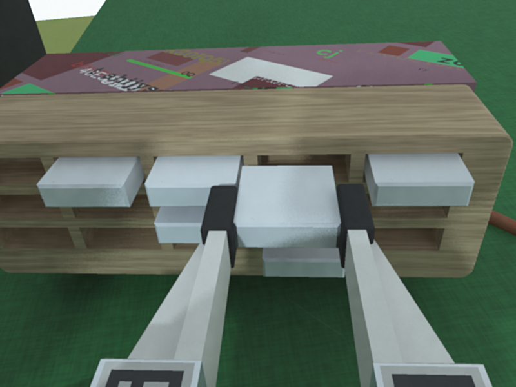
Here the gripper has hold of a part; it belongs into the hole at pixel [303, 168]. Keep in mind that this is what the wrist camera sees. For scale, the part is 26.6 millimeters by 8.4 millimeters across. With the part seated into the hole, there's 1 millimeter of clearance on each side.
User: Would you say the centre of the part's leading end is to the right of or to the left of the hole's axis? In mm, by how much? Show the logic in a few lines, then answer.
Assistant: Leading end at (286, 176), hole at (303, 168)
Gap along the axis ≈ 4.4 mm
Pushed straight in, it lands at (286, 168)
Its miss has a component of 16.7 px to the left
Scale that way ≈ 3.21 px/mm
Offset = 16.7 / 3.21 = 5.2 mm
=> Left, 5.2 mm

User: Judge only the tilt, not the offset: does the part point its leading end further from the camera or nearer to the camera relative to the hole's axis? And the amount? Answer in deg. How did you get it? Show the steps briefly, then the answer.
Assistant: If it were straight, the part would be seen about 34° from end-on
It's seen about 33° from end-on
Its tail end leans 34 - 33 = 1° nearer to the camera, so its leading end points further from the camera
=> Further, 1 degree

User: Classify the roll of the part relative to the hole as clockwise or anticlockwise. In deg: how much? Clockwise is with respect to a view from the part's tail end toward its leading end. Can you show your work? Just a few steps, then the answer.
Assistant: Across its leading end, its midline runs from (245, 176) to (328, 176)
Matched to the hole, that would run from (246, 176) to (328, 175)
So it's rolled about 1° clockwise
=> Clockwise, 1 degree

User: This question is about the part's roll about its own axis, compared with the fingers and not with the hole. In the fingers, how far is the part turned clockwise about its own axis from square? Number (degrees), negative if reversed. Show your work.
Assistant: Across its leading end, its midline runs from (245, 176) to (328, 176)
Square in the fingers, that would run from (246, 176) to (328, 175)
So it's rolled about 1° clockwise
=> 1

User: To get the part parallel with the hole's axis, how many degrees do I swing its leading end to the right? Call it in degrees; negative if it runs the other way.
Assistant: 1

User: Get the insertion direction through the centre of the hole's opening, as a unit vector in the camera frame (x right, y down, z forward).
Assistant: [0.07, -0.58, 0.81]

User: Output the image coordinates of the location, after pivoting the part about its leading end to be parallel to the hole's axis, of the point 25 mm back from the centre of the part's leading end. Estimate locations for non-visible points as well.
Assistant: (285, 229)
